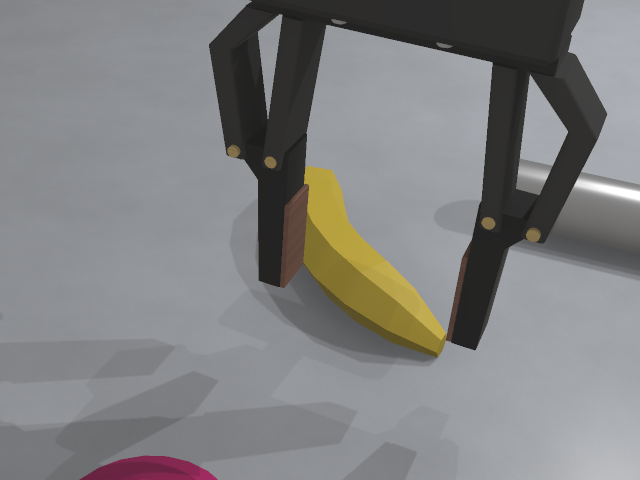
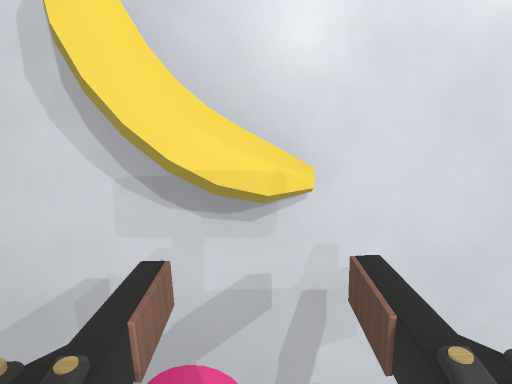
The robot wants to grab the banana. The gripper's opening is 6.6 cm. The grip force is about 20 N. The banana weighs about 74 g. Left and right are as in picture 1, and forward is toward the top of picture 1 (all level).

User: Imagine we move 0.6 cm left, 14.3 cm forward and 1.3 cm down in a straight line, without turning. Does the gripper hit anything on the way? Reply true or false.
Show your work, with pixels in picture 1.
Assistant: Path of the gripper's tip: (371, 301) to (344, 152)
Height above the table: 4.1 cm to 2.8 cm
Nothing is in the way.
Answer: false
